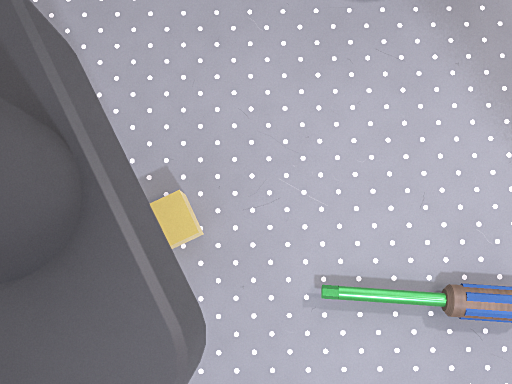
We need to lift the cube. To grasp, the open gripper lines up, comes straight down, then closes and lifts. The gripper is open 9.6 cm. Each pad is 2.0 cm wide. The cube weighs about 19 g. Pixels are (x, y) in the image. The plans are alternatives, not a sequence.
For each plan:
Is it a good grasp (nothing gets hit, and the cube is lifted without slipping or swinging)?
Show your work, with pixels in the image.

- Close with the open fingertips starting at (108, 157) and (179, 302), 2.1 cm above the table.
Way in: clear.
The fingers overlap it by 0.6 cm from their tips.
Width at the pads: 2.6 cm
Once gripped, the pads press on it head-on.
Weight: about 19 g
Center of mass: (171, 222), 1.1 cm horizontally from the middle of where it's gripped
The pads can hold that.
Answer: Yes.

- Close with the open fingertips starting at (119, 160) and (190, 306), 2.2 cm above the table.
Way in: clear.
The fingers overlap it by 0.6 cm from their tips.
Width at the pads: 2.6 cm
Once gripped, the pads press on it head-on.
Weight: about 19 g
Center of mass: (171, 222), 0.9 cm horizontally from the middle of where it's gripped
The pads can hold that.
Answer: Yes.

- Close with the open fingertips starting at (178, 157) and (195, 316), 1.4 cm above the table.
Way in: clear.
The fingers overlap it by 1.3 cm from their tips.
Width at the pads: 2.8 cm
Once gripped, the pads press on it head-on.
Weight: about 19 g
Center of mass: (171, 222), 0.8 cm horizontally from the middle of where it's gripped
The pads can hold that.
Answer: Yes.

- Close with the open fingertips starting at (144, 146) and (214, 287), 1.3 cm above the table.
Way in: clear.
The fingers overlap it by 1.5 cm from their tips.
Width at the pads: 2.7 cm
Once gripped, the pads press on it head-on.
Weight: about 19 g
Center of mass: (171, 222), 0.7 cm horizontally from the middle of where it's gripped
The pads can hold that.
Answer: Yes.

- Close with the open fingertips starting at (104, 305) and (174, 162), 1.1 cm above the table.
Way in: clear.
The fingers overlap it by 1.7 cm from their tips.
They only catch its edge, so the first finger pushes it aside.
Answer: No.
